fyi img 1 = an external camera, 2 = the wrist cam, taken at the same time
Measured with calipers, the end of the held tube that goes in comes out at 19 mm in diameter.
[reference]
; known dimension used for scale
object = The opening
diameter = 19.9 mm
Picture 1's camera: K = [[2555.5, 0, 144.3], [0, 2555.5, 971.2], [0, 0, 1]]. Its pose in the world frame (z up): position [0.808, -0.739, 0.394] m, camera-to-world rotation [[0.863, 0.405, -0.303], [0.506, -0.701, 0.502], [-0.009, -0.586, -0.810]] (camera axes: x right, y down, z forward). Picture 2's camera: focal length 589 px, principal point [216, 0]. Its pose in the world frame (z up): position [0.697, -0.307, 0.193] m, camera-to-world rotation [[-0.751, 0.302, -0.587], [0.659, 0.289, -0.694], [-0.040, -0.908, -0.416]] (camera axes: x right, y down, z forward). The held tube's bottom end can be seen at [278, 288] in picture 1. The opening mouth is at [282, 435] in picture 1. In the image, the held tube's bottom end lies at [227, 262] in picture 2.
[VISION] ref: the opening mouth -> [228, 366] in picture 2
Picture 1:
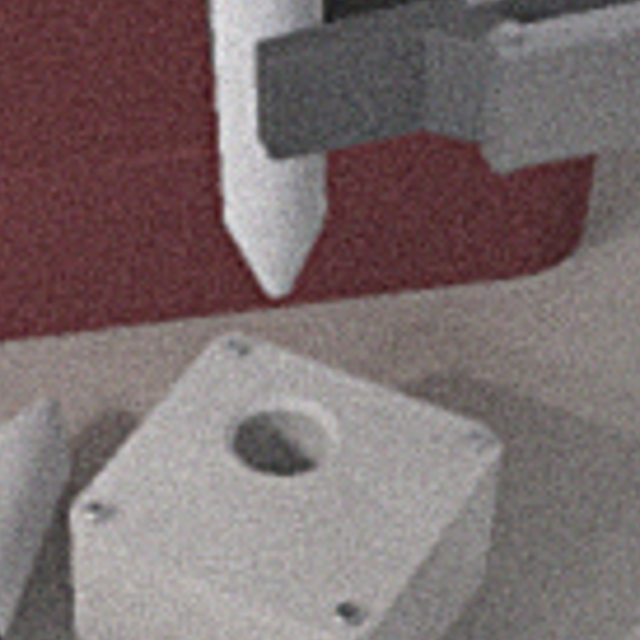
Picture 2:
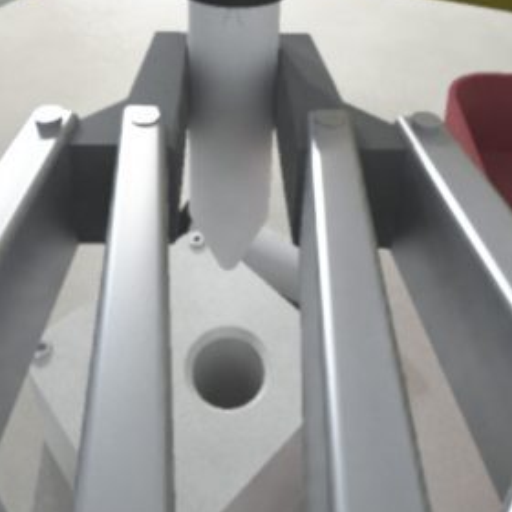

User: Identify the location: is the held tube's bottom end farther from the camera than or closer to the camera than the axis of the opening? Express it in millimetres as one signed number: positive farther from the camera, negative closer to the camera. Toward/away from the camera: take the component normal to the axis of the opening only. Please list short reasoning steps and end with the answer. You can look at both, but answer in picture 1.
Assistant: Picture 1: tip at [278, 288], opening at [282, 435]
Picture 2: tip at [227, 262], opening at [228, 366]
Let g be the gap along the axis, d the offset away from picture 1's camera, and s the offset to the right in picture 1
s ≈ -2.1 mm
In picture 1 it looks 27.5 mm out along the axis: 0.74 g + 0.67 d = 27.5
In picture 2 it looks 1.2 mm across the axis (right is positive): 0.92 d - 0.4 s = 1.2
Solving: g = 36.8 mm, d = 0.4 mm
Answer: 0.4

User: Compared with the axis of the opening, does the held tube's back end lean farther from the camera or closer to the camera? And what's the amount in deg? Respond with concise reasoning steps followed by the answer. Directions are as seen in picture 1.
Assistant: If it were straight, the held tube would be seen about 51° from end-on
It's seen about 53° from end-on
Its back end leans 53 - 51 = 2° farther from the camera, so its tip points closer to the camera
Answer: farther, 2 degrees

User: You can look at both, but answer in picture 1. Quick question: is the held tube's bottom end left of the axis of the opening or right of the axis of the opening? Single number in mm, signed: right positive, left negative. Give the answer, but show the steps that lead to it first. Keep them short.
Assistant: Tip at [278, 288], opening at [282, 435]
Gap along the axis ≈ 36.7 mm
Pushed straight in, it lands at [272, 433]
Its miss has a component of 10.2 px left
Scale that way ≈ 4.92 px/mm
Offset = 10.2 / 4.92 = 2.1 mm
Answer: -2.1

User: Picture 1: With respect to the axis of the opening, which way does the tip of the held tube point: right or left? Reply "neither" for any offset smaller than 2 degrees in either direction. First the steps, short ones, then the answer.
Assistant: Tip at [278, 288]
50 mm back along its center line: [269, 55]
If it were straight, that would be at [287, 60]
The difference has a component of 18.8 px left
At about 5.67 px/mm, that's 18.8 / 5.67 = 3.3 mm
Its back end leans asin(3.3 / 50) = 4° that way, so its tip points right
Answer: right
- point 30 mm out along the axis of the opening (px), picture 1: [287, 318]
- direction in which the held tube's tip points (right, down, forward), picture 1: [0.07, 0.61, 0.79]
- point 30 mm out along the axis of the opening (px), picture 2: [224, 288]
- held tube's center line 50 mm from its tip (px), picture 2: [232, 85]
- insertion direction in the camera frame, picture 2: [0.04, 0.91, 0.42]
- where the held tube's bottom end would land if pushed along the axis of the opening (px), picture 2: [232, 360]

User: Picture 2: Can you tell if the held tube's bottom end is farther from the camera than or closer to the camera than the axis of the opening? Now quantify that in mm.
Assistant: farther, 1.7 mm

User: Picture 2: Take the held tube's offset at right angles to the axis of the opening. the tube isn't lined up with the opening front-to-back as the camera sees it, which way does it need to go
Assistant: forward, toward the camera

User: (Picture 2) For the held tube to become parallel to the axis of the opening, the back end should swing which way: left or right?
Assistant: left
